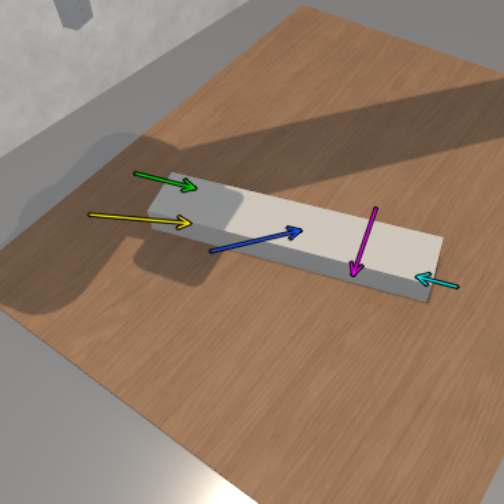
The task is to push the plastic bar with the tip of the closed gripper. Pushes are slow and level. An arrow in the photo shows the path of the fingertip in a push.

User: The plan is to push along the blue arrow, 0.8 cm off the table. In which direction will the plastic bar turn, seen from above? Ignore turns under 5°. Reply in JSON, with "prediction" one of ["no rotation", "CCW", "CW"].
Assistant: {"prediction": "CW"}
